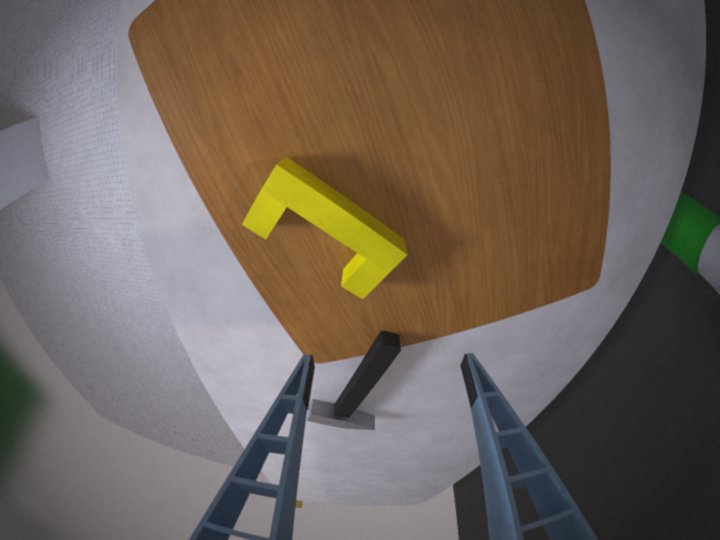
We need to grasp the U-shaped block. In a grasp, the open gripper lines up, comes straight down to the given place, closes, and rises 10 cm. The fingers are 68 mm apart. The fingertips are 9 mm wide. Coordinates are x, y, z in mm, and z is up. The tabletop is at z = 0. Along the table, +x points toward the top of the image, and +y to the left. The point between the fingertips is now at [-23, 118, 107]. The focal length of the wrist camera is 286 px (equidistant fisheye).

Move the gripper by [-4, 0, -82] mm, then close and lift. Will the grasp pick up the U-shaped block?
No.

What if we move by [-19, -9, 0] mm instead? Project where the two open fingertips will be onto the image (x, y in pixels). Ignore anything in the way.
[336, 384] and [469, 381]

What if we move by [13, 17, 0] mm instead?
[271, 339] and [431, 342]

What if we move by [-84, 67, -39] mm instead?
[251, 380] and [335, 386]

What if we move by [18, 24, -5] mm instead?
[257, 321] and [415, 325]

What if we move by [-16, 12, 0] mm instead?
[293, 378] and [430, 379]

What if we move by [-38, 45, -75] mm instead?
[275, 309] and [365, 311]

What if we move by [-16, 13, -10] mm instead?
[296, 363] and [427, 365]
